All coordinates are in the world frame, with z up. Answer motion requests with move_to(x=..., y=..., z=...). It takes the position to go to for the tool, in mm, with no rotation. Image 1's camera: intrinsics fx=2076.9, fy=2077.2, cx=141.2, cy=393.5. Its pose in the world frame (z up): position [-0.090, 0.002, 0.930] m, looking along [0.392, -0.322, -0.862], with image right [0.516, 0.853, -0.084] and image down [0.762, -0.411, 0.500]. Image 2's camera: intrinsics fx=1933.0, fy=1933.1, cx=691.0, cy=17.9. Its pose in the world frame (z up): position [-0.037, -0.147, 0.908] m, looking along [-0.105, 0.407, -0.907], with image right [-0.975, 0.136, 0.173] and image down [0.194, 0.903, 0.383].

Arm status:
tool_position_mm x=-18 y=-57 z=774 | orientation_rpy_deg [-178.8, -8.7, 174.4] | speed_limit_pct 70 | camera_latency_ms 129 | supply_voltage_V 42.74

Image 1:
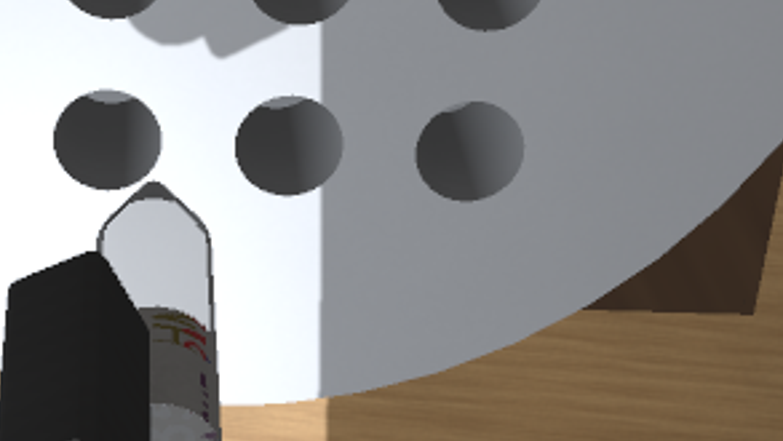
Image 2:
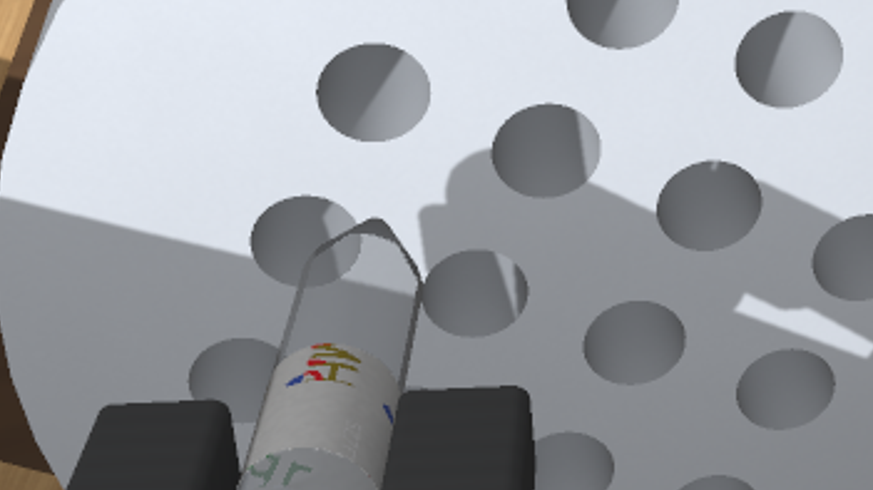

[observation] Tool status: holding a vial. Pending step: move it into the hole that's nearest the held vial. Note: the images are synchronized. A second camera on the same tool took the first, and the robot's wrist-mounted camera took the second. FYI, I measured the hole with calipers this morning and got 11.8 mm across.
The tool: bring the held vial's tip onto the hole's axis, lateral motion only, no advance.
move_to(x=-19, y=-62, z=774)
